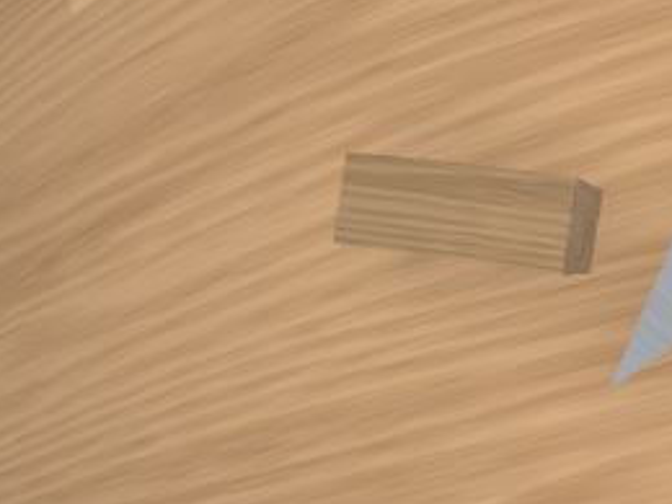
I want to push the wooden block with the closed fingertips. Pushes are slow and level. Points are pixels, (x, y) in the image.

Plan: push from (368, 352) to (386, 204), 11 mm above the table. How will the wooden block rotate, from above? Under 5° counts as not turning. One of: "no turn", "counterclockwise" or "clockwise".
clockwise
